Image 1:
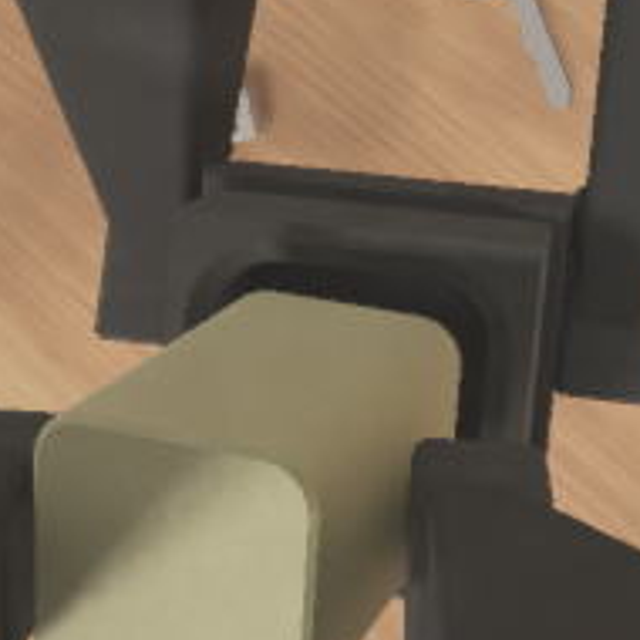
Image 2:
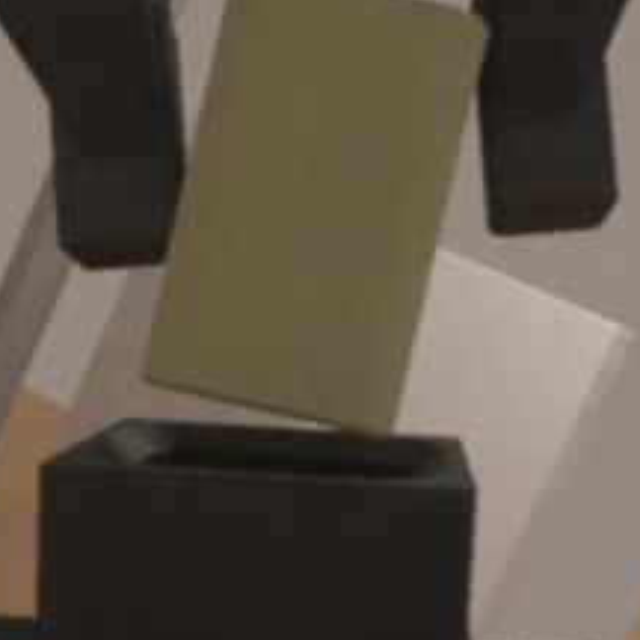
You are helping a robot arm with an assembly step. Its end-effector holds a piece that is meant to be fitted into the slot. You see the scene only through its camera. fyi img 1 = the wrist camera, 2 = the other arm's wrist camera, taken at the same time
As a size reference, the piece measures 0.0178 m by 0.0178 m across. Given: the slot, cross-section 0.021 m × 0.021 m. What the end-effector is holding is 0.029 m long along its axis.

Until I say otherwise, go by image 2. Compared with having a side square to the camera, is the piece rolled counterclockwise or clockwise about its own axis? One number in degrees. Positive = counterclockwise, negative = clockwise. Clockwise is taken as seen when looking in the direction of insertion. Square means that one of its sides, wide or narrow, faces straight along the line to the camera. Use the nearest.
-4.7
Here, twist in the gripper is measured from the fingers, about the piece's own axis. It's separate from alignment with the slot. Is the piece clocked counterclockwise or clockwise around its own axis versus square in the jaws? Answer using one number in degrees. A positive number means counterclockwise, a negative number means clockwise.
-0.6
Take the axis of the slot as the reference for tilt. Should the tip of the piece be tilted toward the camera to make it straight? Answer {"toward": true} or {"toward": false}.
{"toward": false}
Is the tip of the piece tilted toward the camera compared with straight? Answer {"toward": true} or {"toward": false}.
{"toward": true}
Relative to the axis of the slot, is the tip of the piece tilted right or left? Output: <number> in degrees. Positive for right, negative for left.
-10.3
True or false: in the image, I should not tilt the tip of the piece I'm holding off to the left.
True
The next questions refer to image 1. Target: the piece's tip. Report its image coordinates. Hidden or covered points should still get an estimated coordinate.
[338, 417]
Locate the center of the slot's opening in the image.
[338, 411]
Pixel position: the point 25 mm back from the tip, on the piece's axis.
[192, 554]
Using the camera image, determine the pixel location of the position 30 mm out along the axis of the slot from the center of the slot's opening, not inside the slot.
[247, 541]
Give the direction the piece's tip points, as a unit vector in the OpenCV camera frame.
[0.36, -0.22, 0.91]
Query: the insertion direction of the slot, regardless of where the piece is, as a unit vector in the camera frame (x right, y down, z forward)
[0.19, -0.14, 0.97]
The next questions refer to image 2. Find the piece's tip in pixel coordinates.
[272, 411]
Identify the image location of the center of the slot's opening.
[276, 448]
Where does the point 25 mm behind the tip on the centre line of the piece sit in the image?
[350, 71]
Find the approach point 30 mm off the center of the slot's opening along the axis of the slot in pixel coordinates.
[297, 23]
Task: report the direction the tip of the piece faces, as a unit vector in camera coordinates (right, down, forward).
[-0.23, 0.97, 0.04]
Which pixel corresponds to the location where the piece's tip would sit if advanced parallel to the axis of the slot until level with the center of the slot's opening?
[270, 448]
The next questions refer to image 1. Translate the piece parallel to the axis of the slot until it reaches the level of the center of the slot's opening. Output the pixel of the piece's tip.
[344, 408]
